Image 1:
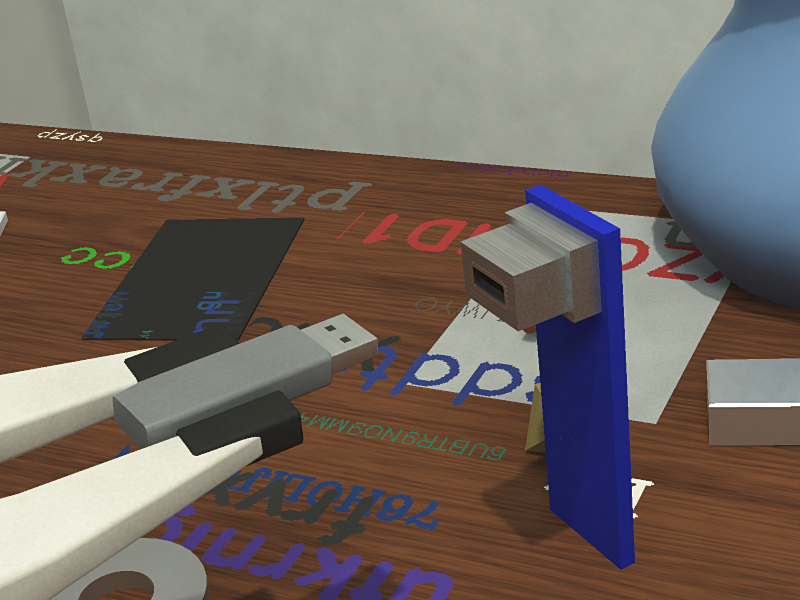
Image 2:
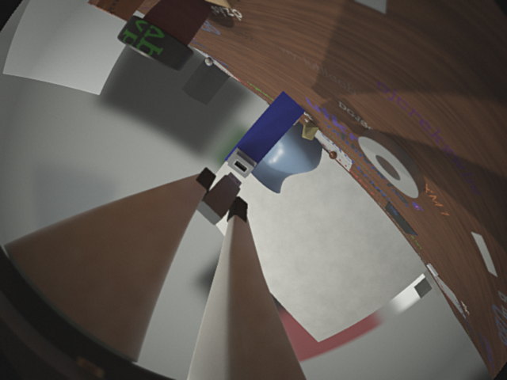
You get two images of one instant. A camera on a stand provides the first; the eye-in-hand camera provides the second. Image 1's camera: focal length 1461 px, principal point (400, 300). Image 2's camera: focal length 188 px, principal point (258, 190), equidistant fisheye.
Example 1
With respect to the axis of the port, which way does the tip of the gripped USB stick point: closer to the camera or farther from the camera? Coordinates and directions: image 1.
Farther

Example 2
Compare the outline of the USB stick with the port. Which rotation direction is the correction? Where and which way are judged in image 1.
Counterclockwise

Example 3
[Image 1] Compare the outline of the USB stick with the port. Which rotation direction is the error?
Clockwise

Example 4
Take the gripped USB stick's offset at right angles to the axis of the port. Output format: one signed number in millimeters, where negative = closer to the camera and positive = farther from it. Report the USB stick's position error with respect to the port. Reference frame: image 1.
-2

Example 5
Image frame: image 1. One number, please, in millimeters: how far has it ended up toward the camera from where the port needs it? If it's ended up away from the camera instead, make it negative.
+2 mm

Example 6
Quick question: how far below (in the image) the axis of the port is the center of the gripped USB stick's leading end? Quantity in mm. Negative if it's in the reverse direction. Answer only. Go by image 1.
0
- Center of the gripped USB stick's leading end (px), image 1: (360, 334)
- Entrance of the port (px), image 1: (488, 285)
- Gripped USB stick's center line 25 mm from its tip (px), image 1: (257, 375)
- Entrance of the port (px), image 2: (240, 166)
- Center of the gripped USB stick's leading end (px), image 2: (234, 178)
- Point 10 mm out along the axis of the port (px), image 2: (239, 169)
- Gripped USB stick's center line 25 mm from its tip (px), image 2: (224, 191)
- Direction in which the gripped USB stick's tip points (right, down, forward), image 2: [0.14, -0.38, 0.92]
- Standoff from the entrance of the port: 32 mm
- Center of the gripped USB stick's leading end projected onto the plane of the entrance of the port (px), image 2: (238, 166)
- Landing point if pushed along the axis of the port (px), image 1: (492, 283)
